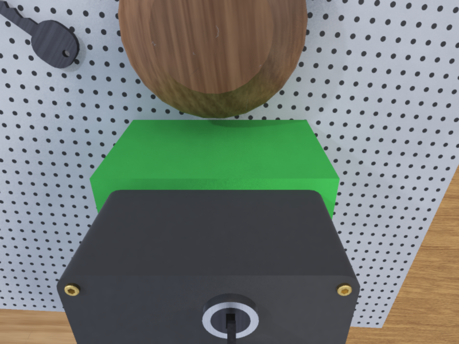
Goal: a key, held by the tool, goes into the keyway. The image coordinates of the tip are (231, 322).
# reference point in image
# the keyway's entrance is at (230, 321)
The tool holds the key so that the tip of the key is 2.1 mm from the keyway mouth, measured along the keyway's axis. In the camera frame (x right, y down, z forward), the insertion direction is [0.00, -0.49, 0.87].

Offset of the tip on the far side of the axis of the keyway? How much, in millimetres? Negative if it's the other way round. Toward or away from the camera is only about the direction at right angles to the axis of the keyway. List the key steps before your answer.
Tip at (231, 322), keyway at (230, 321)
Gap along the axis ≈ 2.1 mm
Pushed straight in, it lands at (231, 316)
Its miss has a component of 4.2 px to the near side
Scale that way ≈ 1.99 px/mm
Offset = 4.2 / 1.99 = 2.1 mm
Final answer: -2.1
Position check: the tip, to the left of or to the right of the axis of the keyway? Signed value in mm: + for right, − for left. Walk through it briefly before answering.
Tip at (231, 322), keyway at (230, 321)
Gap along the axis ≈ 2.1 mm
Pushed straight in, it lands at (231, 316)
Its miss has a component of 1.2 px right
Scale that way ≈ 3.05 px/mm
Offset = 1.2 / 3.05 = 0.4 mm
Final answer: 0.4
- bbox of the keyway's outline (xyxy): [225, 313, 235, 328]
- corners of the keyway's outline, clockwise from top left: (225, 313), (235, 313), (235, 328), (225, 328)
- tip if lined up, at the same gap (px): (230, 326)
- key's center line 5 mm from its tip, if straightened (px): (231, 337)
